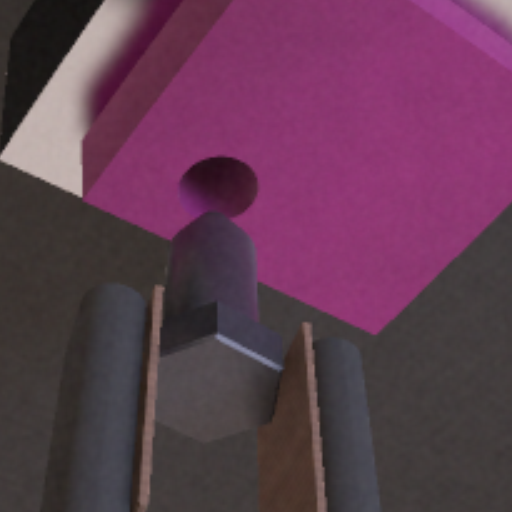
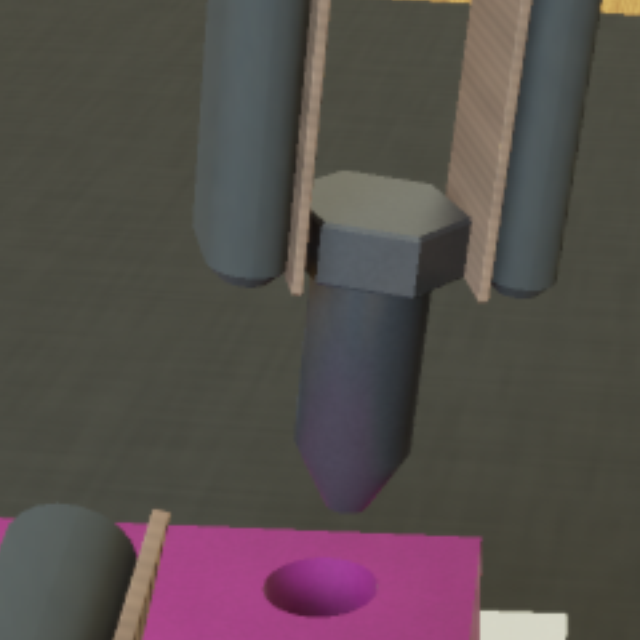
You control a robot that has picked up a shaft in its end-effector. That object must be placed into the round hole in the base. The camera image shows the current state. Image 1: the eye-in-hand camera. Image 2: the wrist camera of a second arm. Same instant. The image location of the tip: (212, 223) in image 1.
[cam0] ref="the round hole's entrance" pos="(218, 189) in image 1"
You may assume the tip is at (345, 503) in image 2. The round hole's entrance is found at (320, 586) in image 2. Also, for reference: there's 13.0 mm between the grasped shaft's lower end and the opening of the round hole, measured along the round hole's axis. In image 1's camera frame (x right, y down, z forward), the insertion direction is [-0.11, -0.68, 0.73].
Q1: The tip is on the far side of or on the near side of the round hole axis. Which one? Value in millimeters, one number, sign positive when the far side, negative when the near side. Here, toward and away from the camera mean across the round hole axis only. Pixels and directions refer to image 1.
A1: -3.2

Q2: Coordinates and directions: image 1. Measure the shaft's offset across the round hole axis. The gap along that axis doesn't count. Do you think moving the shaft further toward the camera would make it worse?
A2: Yes

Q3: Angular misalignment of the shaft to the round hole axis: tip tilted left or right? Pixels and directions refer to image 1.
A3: Right

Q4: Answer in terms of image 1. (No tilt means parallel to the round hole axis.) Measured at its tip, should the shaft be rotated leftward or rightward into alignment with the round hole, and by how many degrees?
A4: Leftward, 6°

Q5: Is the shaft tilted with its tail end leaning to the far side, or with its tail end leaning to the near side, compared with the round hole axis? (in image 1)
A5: Near side
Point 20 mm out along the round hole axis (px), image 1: (231, 262)
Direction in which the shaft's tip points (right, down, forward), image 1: [0.01, -0.65, 0.76]
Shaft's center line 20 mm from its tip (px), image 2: (362, 357)
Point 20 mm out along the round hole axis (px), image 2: (315, 449)
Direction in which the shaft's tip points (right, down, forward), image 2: [-0.17, 0.85, 0.50]
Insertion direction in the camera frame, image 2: [-0.05, 0.85, 0.53]
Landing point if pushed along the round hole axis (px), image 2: (348, 591)
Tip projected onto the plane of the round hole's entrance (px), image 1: (204, 177)
